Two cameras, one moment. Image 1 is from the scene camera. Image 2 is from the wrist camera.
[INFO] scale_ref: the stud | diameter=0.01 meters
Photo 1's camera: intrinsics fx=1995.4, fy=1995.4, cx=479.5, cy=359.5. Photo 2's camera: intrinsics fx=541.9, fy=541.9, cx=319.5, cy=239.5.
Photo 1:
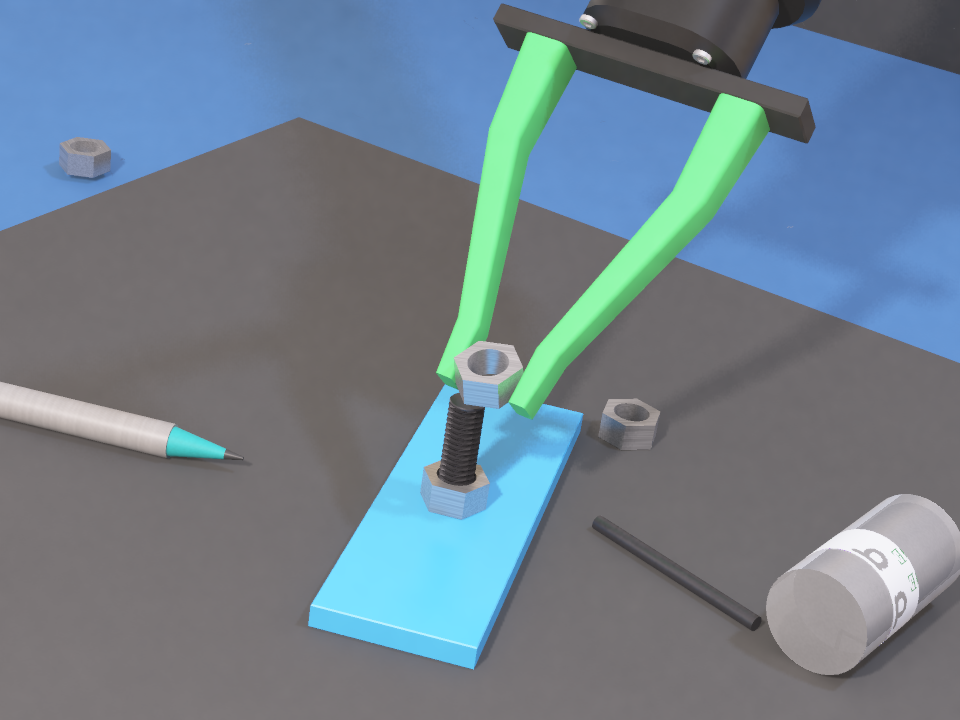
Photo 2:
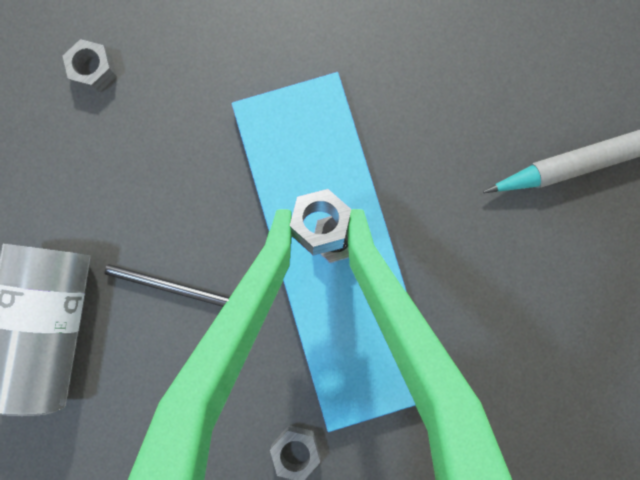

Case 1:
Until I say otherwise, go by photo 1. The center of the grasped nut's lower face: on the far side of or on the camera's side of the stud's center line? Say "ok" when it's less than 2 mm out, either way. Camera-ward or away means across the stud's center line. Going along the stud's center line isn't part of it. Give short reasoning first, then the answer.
Bottom at (489,387), stud at (467,400)
Gap along the axis ≈ 6.3 mm
Pushed straight on, it lands at (486,408)
Its miss has a component of 4.9 px towards the camera
Scale that way ≈ 1.83 px/mm
Offset = 4.9 / 1.83 = 2.7 mm
So: Camera's side
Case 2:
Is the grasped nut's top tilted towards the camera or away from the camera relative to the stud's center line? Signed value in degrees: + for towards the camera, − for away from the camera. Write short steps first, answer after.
Bottom at (489,387)
10 mm back along its center line: (488,358)
If it were straight, that would be at (494,353)
The difference has a component of 4.0 px towards the camera
At about 1.77 px/mm, that's 4.0 / 1.77 = 2.3 mm
Its top leans asin(2.3 / 10) = 13° that way, so its bottom points away from the camera
So: 13
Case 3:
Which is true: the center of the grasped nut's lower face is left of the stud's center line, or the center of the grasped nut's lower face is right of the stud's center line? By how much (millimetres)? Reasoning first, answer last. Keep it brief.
Bottom at (489,387), stud at (467,400)
Gap along the axis ≈ 6.3 mm
Pushed straight on, it lands at (486,408)
Its miss has a component of 19.5 px right
Scale that way ≈ 3.82 px/mm
Offset = 19.5 / 3.82 = 5.1 mm
So: Right, 5.1 mm
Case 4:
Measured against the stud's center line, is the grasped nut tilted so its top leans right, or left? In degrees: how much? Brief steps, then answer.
Bottom at (489,387)
10 mm back along its center line: (488,358)
If it were straight, that would be at (494,353)
The difference has a component of 5.9 px left
At about 3.89 px/mm, that's 5.9 / 3.89 = 1.5 mm
Its top leans asin(1.5 / 10) = 9° that way, so its bottom points right
So: Left, 9°
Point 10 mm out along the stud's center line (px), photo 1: (472,367)
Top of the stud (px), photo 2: (338,230)
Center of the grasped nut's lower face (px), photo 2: (319,228)
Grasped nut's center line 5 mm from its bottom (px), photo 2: (320,221)
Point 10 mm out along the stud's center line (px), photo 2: (339,227)
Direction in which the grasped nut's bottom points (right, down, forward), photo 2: [-0.03, 0.36, 0.93]
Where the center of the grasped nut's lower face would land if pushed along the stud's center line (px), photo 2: (319,230)
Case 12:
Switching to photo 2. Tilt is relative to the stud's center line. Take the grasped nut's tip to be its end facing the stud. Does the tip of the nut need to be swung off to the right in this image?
Yes.
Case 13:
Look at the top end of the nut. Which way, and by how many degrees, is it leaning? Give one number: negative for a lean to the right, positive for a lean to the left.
-2°
